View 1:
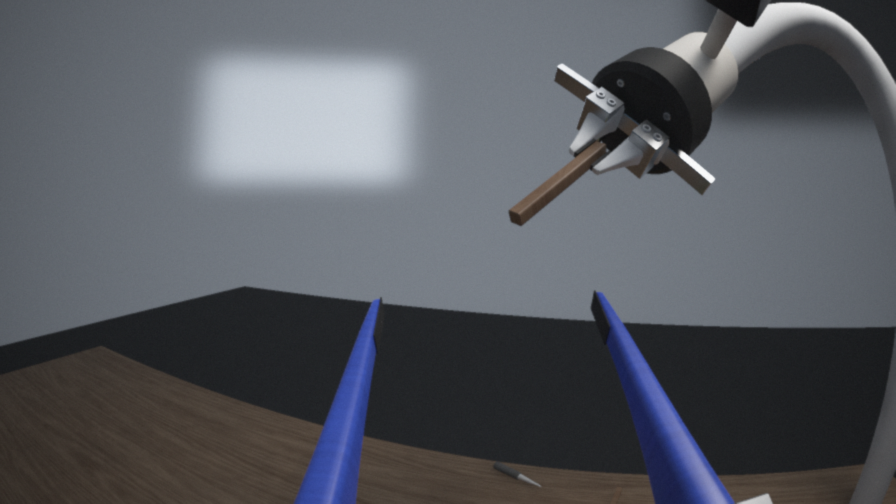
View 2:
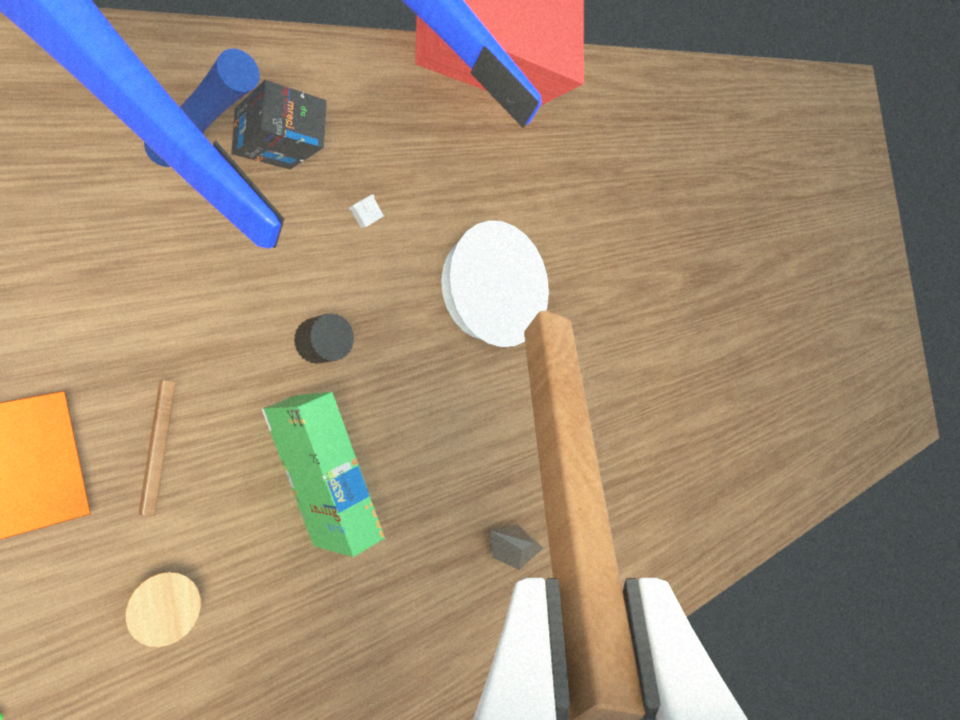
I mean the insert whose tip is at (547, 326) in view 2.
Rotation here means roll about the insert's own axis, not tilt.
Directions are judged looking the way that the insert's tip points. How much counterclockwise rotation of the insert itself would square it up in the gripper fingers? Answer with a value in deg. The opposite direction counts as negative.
27
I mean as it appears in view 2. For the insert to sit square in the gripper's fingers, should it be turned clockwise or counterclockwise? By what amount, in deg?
27 degrees counterclockwise
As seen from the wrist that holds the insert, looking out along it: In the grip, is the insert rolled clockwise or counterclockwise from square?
clockwise
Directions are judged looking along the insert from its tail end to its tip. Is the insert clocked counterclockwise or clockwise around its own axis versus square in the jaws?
clockwise
